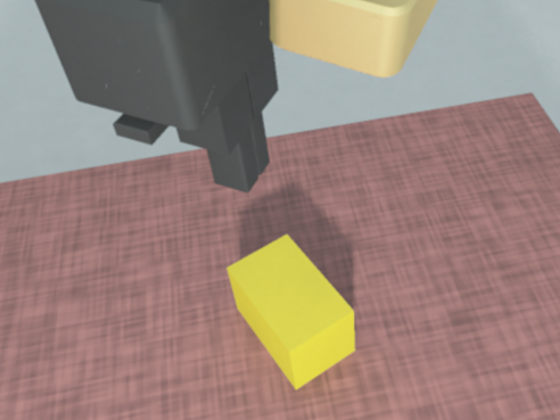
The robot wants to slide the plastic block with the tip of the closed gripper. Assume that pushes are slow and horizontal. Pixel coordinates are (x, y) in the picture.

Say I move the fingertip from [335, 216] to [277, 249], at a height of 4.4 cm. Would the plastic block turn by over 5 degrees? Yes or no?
Yes
